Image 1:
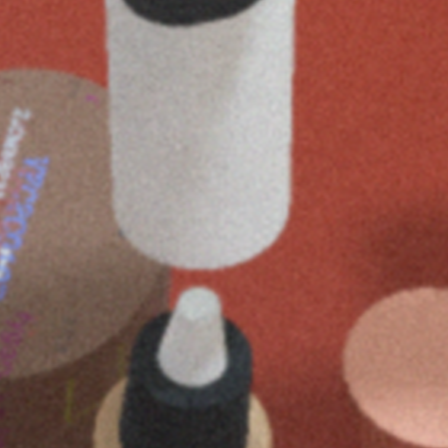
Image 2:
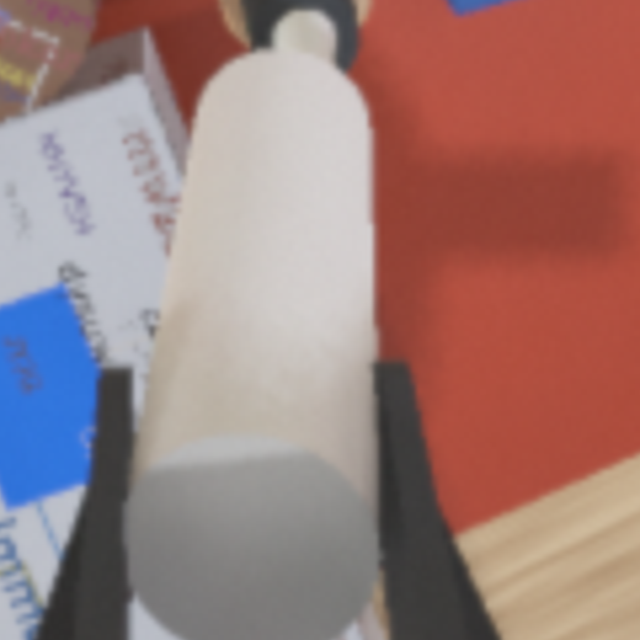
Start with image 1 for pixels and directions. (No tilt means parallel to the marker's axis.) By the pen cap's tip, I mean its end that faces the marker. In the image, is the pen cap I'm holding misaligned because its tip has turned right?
Yes
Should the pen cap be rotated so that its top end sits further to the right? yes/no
yes
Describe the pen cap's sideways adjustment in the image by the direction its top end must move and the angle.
Right, 5°
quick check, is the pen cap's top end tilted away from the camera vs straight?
yes
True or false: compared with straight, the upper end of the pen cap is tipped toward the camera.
False
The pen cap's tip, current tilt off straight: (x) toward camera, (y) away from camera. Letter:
x
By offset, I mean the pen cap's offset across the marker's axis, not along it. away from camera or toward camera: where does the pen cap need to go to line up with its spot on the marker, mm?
toward camera, 4 mm
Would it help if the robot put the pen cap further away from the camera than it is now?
No
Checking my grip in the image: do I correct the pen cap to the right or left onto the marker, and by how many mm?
Right, 1 mm
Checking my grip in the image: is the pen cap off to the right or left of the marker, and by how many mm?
Left, 1 mm
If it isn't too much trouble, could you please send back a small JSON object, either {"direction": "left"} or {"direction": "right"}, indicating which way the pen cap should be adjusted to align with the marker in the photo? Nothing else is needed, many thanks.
{"direction": "right"}
